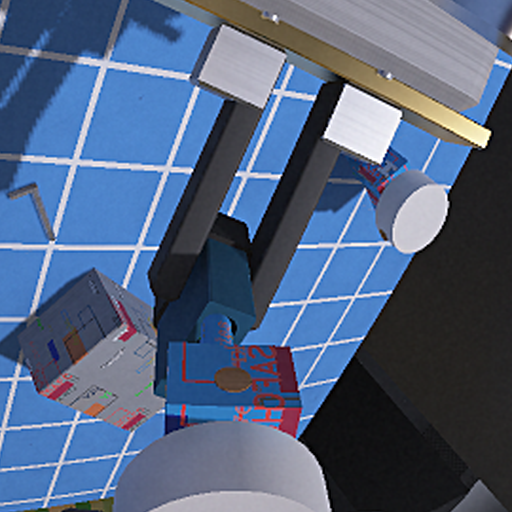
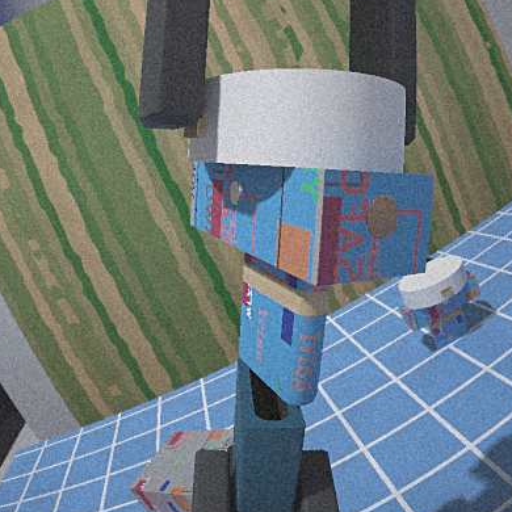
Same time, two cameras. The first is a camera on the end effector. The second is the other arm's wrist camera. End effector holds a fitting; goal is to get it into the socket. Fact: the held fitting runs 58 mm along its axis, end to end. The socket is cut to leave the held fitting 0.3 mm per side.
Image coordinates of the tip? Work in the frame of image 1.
(212, 357)
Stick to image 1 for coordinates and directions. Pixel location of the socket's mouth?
(202, 358)
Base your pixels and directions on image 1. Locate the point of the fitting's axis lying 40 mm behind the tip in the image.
(218, 494)
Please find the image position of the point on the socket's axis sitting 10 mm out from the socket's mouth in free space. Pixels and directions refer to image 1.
(203, 386)
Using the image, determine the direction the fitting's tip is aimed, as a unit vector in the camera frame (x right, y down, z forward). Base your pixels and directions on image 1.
[-0.01, -0.36, 0.93]
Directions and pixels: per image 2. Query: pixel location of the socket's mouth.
(267, 388)
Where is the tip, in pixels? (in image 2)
(274, 376)
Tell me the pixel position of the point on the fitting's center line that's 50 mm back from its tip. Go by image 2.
(290, 133)
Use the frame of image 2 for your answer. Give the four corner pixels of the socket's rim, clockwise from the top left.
(248, 362), (276, 363), (291, 420), (255, 420)
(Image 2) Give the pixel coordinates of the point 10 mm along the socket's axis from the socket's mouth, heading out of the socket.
(270, 349)
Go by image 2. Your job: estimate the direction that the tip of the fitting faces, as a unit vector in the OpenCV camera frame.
[-0.05, 1.00, 0.05]
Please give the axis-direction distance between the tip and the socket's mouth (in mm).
6.3 mm
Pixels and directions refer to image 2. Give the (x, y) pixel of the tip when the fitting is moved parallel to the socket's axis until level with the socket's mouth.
(271, 401)
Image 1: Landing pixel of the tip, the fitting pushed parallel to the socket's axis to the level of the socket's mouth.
(211, 341)
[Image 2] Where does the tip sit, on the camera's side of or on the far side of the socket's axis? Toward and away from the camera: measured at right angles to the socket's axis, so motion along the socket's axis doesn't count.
Camera's side
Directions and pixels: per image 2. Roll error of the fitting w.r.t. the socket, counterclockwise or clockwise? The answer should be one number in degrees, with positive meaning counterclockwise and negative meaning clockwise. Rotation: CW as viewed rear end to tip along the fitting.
22
